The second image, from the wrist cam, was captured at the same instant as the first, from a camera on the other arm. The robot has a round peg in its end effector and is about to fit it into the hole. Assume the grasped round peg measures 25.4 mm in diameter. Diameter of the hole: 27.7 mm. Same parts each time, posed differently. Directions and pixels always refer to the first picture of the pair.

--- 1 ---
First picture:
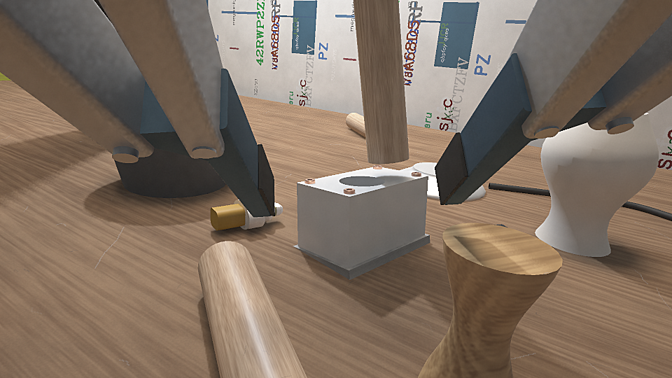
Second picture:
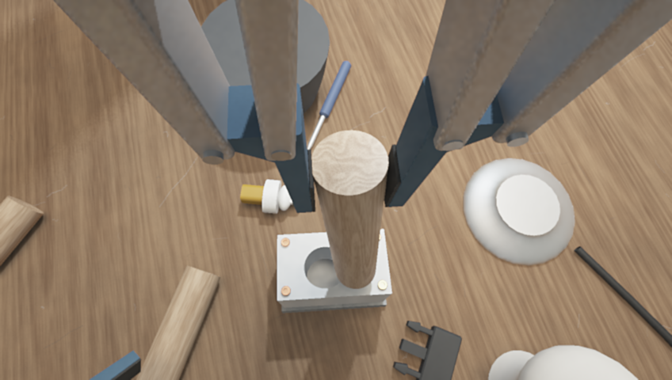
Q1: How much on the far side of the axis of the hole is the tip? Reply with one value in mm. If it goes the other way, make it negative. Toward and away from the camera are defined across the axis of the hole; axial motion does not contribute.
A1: 11.7
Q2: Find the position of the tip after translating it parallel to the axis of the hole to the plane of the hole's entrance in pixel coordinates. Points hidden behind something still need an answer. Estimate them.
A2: [387, 177]
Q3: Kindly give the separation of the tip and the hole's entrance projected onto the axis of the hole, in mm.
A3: 11.2 mm

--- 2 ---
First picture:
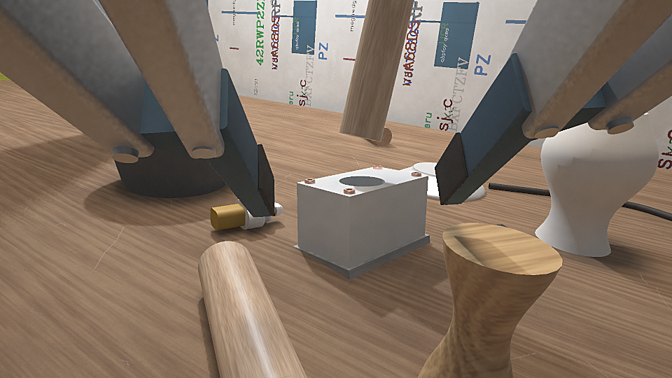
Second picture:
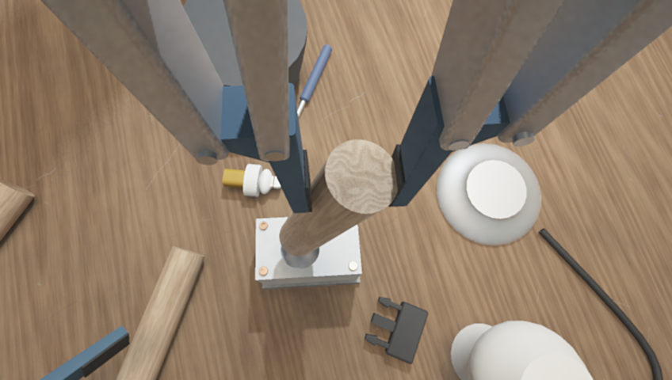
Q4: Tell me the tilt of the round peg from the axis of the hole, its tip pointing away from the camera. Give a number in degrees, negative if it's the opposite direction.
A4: -8
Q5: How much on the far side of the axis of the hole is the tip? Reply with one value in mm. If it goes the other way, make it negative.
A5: 3.0
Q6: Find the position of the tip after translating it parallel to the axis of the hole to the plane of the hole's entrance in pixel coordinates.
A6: [359, 179]
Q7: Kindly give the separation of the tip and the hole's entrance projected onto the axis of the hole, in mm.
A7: 25.9 mm

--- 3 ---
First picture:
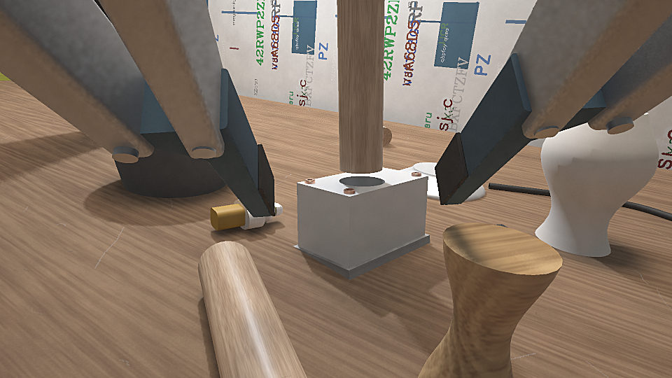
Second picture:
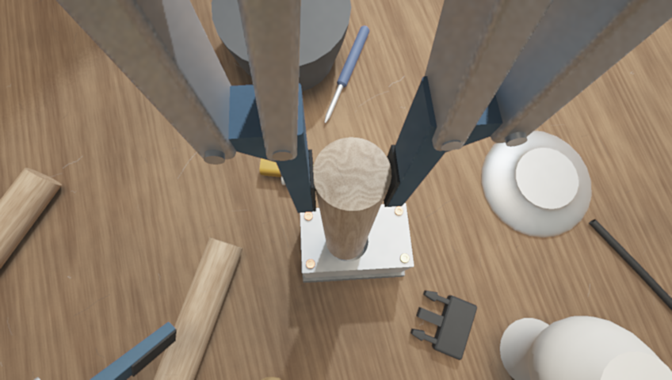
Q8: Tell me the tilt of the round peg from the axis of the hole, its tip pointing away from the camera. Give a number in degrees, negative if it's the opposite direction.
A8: 2
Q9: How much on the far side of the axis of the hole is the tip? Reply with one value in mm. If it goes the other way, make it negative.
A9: -2.3
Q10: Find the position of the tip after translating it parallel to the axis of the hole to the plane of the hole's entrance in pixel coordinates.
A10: [360, 181]
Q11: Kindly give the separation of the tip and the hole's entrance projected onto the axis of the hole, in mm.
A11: 7.9 mm
